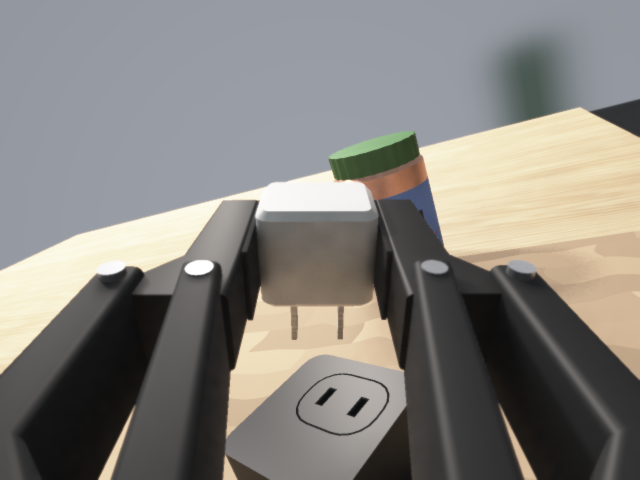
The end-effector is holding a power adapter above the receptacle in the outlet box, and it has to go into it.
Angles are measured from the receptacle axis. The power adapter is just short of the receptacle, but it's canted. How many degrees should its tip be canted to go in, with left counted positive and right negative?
-15°
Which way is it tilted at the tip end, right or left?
left
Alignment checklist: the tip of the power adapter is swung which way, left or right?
left
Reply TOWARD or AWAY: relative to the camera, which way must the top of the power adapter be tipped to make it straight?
AWAY
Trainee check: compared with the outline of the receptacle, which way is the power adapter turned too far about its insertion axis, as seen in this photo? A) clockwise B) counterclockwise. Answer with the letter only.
B
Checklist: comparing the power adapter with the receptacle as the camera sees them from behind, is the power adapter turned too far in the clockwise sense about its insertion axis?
No
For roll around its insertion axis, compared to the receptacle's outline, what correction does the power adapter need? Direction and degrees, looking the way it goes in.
Clockwise 40°
